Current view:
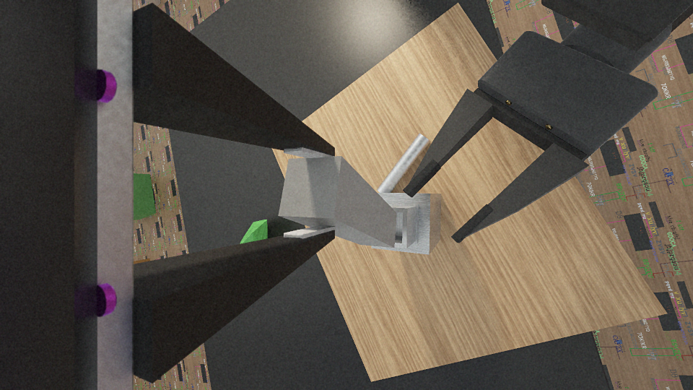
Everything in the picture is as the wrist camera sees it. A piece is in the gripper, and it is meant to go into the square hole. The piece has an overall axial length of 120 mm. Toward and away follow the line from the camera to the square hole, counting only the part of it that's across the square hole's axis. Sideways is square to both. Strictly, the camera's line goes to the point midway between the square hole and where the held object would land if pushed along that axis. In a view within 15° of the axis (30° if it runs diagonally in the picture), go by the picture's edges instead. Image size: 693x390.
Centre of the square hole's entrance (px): (387, 226)
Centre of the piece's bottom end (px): (378, 229)
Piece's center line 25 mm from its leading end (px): (369, 223)
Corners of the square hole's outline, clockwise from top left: (373, 211), (402, 212), (402, 243), (372, 240)
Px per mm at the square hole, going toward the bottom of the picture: 1.0
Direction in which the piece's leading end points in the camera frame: [0.39, 0.28, 0.88]
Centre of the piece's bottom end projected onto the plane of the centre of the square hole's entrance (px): (390, 224)
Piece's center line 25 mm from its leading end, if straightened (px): (368, 232)

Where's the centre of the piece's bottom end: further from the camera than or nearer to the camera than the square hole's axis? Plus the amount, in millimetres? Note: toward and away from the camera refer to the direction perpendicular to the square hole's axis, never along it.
Nearer, 4.0 mm

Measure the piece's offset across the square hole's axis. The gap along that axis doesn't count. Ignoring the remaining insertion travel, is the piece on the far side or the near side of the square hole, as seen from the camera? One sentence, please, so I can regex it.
It is on the near side.

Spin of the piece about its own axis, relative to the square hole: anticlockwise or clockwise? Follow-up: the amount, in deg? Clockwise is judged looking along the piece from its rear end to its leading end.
Anticlockwise, 1.1°

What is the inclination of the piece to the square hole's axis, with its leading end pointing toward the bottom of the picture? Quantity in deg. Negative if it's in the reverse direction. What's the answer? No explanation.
+14.1

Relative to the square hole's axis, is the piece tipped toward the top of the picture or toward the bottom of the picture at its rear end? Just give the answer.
Up

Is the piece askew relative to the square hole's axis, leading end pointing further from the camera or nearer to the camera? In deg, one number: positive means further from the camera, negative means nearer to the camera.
+8.4

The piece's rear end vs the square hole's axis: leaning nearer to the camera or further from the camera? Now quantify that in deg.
Nearer, 8.4°
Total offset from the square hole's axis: 4.1 mm
